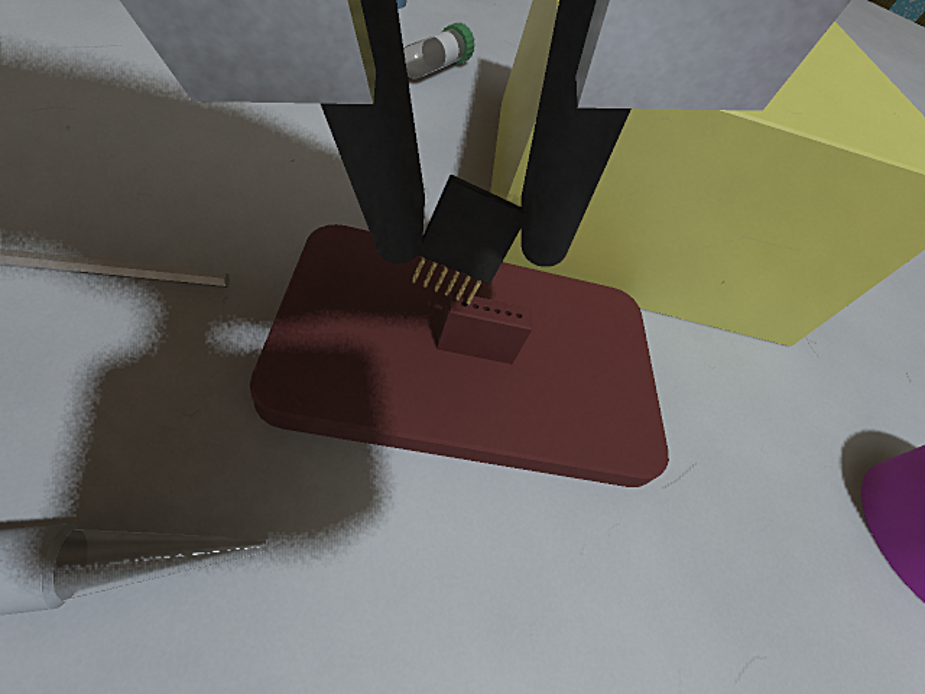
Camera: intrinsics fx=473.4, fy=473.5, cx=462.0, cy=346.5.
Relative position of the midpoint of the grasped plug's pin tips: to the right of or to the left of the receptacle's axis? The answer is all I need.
left
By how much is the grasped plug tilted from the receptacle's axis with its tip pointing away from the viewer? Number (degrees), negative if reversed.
-21.9
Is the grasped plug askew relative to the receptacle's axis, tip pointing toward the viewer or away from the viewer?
toward
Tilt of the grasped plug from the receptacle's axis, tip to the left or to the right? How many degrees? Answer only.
left, 7.3 deg
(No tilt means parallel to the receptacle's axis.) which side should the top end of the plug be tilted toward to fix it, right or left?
left
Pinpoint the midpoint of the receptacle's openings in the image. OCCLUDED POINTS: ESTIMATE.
[492, 309]
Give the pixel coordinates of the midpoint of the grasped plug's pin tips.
[441, 292]
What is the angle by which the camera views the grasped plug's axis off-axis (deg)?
64.5 deg
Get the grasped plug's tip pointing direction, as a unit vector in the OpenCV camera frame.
[-0.43, 0.75, 0.50]
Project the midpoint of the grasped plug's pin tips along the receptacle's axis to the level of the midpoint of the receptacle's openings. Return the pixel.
[438, 301]
